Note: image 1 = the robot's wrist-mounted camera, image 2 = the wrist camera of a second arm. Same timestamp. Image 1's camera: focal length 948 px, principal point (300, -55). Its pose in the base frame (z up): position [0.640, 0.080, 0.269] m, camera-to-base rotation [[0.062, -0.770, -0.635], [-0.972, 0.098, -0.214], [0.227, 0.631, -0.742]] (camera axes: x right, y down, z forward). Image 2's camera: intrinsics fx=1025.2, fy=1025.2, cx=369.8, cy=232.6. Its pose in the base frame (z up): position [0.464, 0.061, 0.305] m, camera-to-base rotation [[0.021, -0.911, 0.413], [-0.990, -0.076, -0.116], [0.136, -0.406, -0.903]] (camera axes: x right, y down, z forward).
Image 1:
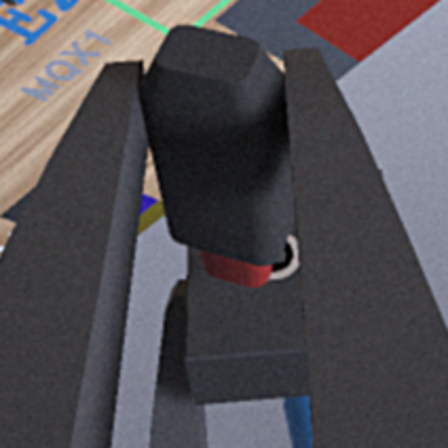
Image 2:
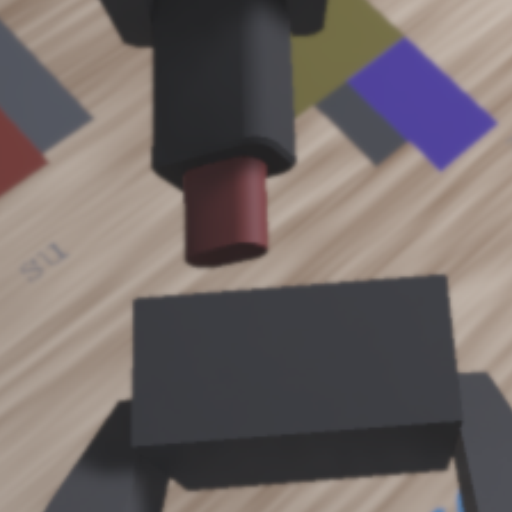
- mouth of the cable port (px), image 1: (258, 255)
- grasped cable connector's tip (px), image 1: (237, 266)
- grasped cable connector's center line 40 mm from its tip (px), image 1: (213, 98)
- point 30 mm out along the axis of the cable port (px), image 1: (245, 143)
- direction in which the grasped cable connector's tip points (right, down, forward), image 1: [0.03, 0.74, 0.67]
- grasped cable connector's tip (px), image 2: (226, 257)
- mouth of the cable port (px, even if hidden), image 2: (259, 331)
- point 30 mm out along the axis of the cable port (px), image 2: (251, 114)
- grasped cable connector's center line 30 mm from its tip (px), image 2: (221, 41)
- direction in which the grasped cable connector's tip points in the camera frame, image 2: [0.07, 0.92, -0.38]
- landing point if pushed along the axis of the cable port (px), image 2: (227, 318)
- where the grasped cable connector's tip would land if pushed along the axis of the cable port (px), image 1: (241, 291)
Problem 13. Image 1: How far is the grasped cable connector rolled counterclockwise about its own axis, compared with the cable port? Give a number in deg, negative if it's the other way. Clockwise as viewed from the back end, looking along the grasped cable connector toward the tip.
-21.7
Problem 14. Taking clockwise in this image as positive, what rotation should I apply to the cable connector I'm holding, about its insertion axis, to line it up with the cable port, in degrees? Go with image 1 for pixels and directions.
-21.7°
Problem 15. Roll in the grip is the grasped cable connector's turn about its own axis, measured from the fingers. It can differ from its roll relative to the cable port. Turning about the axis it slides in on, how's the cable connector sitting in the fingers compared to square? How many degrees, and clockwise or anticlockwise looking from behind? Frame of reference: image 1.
21.7 degrees clockwise
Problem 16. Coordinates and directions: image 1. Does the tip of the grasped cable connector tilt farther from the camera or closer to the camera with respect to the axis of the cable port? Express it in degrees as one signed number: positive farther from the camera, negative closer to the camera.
0.3
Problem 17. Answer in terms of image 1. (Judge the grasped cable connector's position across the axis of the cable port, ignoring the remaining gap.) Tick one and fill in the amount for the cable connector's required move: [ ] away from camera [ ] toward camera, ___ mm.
Away from camera, 5.6 mm
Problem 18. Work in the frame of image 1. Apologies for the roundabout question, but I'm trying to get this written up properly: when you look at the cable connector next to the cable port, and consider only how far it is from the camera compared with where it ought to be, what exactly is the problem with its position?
It's too close to the camera
